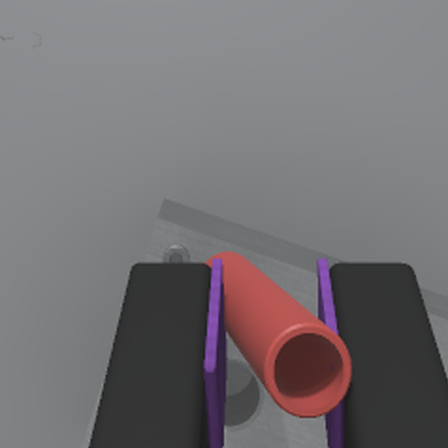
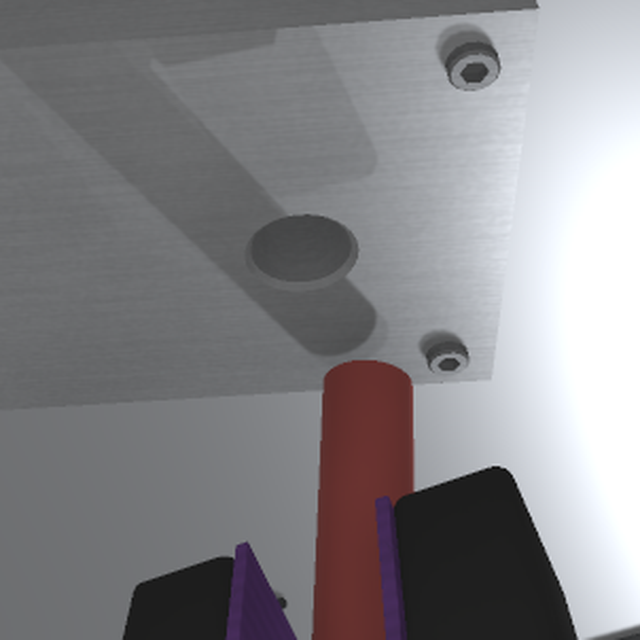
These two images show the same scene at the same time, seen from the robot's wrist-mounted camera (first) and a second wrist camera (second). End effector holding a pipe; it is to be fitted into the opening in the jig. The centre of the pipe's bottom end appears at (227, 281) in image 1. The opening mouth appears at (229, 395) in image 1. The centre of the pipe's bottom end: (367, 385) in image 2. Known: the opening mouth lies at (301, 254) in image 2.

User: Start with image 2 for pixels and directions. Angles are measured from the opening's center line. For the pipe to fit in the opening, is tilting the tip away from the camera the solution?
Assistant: Yes

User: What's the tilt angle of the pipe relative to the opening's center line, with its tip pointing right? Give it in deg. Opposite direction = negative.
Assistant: +7

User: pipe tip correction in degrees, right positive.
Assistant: -7

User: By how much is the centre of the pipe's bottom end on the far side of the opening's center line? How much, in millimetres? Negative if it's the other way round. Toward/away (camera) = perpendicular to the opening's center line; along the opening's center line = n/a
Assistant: +19

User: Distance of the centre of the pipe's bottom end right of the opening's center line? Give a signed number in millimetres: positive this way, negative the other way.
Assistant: +5

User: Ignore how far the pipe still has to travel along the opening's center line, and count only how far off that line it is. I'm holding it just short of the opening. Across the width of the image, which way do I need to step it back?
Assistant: To the left.

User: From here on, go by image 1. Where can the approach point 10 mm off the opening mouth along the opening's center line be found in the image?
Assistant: (232, 416)

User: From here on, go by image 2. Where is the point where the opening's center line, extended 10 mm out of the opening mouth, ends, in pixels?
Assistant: (309, 330)

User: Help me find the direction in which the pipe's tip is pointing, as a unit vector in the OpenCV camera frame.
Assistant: [0.11, -0.71, 0.70]

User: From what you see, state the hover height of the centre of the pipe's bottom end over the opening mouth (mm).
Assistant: 4

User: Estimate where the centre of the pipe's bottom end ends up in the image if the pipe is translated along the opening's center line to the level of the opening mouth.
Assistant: (363, 358)

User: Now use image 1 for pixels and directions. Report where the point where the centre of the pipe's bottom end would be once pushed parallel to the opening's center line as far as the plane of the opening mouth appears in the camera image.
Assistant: (226, 277)
